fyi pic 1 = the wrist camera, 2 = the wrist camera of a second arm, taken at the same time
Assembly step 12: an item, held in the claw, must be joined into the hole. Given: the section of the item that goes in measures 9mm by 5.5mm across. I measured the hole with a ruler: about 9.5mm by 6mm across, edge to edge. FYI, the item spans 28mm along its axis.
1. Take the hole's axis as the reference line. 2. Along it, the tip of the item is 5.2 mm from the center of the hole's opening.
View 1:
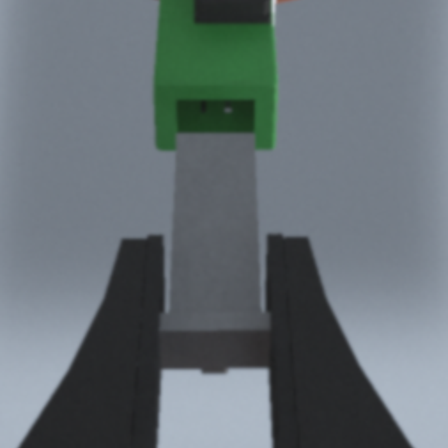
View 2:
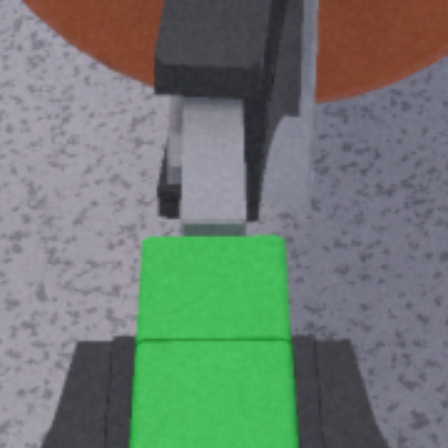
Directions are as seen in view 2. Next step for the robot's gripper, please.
It's lined up and straight, so slide it straight in.
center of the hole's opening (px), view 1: [215, 118]
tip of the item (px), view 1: [215, 148]
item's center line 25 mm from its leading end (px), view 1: [215, 328]
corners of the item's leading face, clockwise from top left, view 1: [176, 131], [254, 131], [253, 165], [177, 165]
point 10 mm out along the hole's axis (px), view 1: [215, 178]
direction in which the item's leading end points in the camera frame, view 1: [-0.03, -0.57, 0.82]
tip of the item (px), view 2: [213, 262]
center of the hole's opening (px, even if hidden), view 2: [213, 304]
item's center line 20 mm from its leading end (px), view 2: [213, 127]
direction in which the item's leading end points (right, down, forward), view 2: [0.02, 0.52, -0.85]
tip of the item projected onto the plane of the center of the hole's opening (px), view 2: [213, 304]
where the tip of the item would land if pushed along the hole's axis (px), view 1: [215, 118]
